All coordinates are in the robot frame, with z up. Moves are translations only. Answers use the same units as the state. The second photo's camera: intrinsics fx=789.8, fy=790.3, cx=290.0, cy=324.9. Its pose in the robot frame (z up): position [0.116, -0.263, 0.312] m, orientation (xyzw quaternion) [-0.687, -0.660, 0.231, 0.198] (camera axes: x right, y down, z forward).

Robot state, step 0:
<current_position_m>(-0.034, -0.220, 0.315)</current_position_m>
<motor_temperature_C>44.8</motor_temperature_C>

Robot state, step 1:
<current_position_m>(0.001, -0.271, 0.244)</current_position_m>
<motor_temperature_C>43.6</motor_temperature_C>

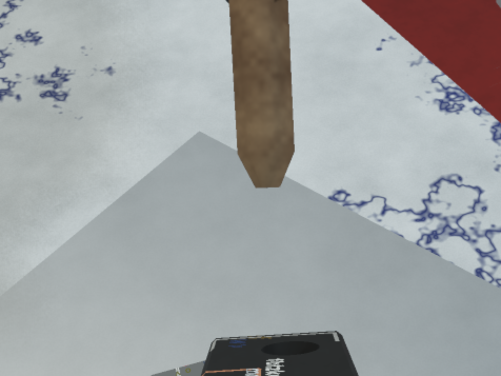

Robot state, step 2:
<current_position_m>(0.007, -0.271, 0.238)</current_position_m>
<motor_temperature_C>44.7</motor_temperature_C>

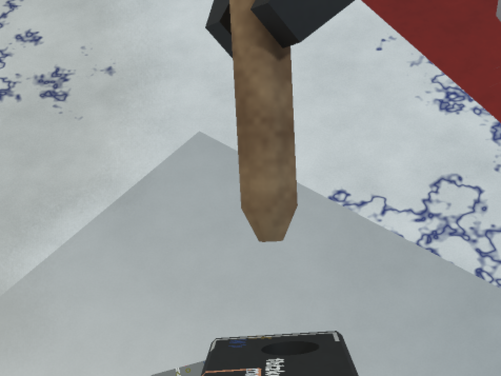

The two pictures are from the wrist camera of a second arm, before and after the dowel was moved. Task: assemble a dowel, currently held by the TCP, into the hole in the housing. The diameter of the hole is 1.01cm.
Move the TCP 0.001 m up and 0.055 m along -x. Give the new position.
(-0.048, -0.271, 0.239)
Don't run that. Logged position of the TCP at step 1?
(0.001, -0.271, 0.244)
